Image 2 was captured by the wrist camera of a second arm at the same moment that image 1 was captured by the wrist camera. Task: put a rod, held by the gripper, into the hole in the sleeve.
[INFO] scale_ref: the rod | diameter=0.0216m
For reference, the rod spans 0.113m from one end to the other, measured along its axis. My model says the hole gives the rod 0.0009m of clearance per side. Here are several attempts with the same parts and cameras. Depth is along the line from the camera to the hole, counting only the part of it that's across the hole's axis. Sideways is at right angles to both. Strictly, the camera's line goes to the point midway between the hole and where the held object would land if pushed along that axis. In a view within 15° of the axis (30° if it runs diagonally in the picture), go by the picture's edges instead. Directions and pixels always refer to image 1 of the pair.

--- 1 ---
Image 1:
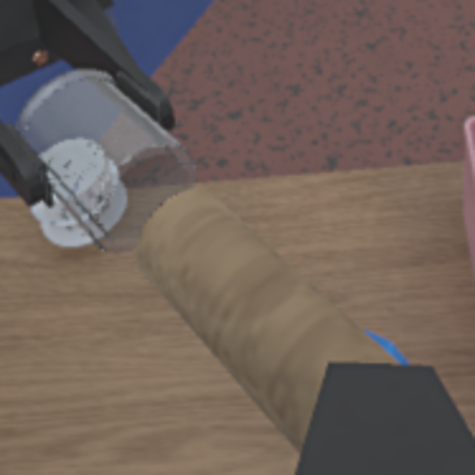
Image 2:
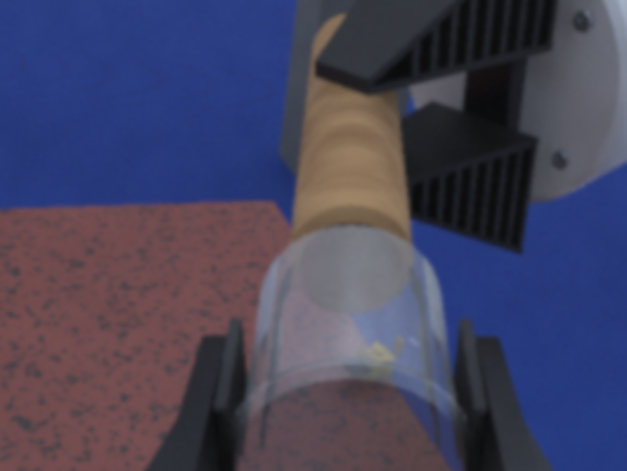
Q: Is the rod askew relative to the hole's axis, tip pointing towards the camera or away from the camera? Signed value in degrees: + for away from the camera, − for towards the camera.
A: 0
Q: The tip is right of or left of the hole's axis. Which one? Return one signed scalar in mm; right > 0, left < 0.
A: 0.0
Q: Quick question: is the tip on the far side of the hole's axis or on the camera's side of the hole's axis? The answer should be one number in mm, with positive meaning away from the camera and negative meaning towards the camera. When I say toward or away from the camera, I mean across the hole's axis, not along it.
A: 0.0
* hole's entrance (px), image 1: (146,199)
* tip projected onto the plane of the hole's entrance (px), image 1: (146,199)
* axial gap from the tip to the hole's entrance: 11.1 mm

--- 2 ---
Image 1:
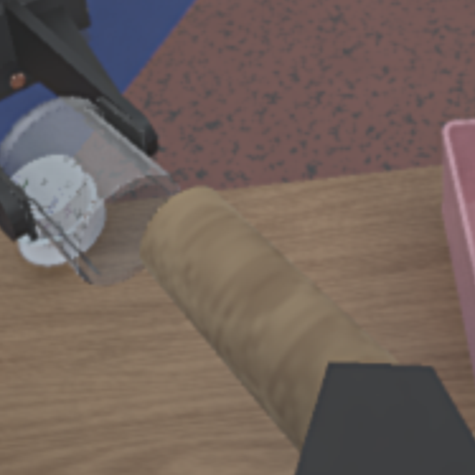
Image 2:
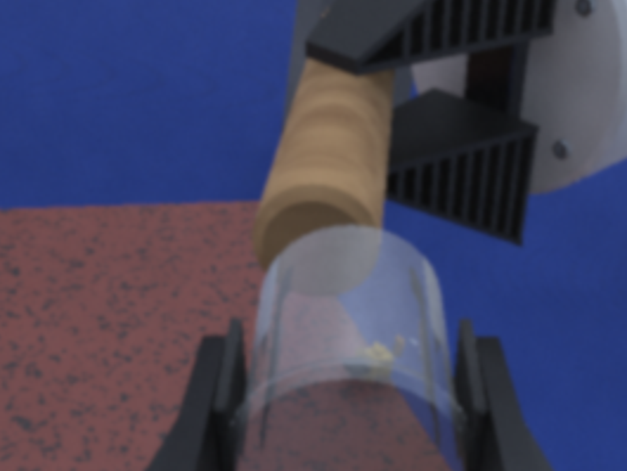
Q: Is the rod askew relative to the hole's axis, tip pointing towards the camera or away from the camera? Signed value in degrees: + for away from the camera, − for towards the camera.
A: 2
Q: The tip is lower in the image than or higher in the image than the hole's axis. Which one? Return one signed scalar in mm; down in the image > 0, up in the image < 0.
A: -7.3
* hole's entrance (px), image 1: (132,229)
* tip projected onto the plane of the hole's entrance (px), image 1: (151,201)
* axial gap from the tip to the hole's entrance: 9.8 mm
